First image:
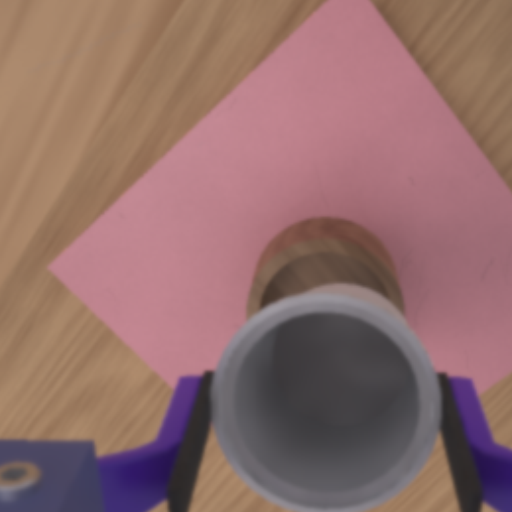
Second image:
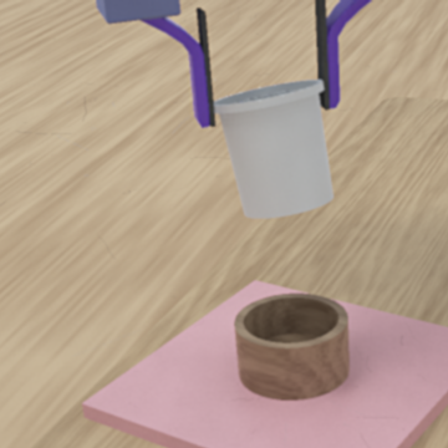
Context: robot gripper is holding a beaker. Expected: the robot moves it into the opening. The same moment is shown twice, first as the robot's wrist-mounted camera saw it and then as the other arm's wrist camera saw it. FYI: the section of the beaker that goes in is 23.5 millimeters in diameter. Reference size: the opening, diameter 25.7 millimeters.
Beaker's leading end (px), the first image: (341, 358)
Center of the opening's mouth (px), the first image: (325, 316)
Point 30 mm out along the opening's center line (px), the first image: (324, 384)
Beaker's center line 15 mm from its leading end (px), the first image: (333, 381)
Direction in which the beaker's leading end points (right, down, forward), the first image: [0.10, -0.27, 0.96]
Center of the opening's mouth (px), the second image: (291, 319)
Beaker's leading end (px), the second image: (288, 205)
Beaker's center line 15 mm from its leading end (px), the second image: (277, 148)
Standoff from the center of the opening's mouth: 30.7 mm
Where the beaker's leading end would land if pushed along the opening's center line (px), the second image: (294, 309)
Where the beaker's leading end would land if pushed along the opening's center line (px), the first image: (338, 292)
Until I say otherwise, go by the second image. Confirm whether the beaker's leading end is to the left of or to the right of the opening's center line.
Right
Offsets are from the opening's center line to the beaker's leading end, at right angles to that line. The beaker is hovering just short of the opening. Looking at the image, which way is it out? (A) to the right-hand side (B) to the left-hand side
A
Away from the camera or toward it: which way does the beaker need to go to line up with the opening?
toward
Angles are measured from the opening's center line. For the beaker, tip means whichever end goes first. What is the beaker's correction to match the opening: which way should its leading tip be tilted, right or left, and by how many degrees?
Left, 8 degrees
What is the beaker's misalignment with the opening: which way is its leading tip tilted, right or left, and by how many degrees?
Right, 8 degrees
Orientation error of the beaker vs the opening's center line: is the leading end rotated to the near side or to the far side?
Near side
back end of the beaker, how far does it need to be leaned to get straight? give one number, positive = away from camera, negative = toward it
-10°
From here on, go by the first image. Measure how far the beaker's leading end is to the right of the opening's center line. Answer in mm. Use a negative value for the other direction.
2.6
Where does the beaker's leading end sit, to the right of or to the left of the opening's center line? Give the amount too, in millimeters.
Right, 2.6 mm
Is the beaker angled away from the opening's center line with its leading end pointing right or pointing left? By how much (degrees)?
Right, 5°
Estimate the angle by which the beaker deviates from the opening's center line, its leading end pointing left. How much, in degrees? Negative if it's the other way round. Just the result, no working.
-5
